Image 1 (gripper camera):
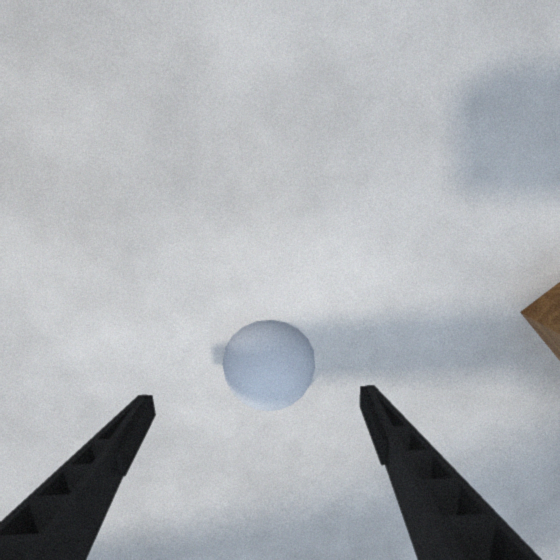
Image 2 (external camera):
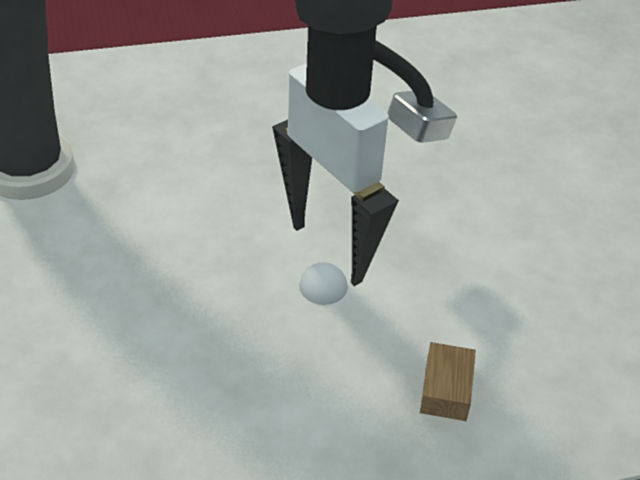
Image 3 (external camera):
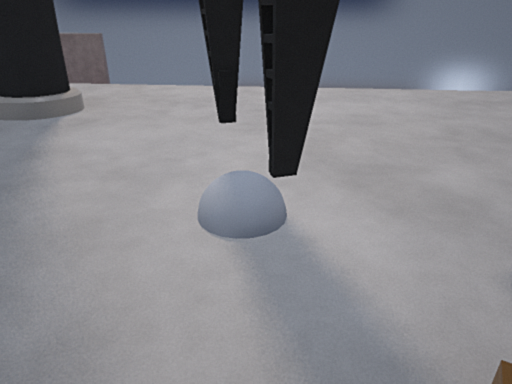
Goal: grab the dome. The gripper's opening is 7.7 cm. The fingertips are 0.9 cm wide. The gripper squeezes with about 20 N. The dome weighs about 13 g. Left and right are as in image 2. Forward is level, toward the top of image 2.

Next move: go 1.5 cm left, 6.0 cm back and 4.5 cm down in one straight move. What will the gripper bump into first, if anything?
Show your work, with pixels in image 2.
Path of the gripper's tip: (326, 254) to (307, 338)
Height above the table: 3.6 cm to -0.9 cm
After 6.1 cm, a finger hits the table at (288, 292).
Answer: The table
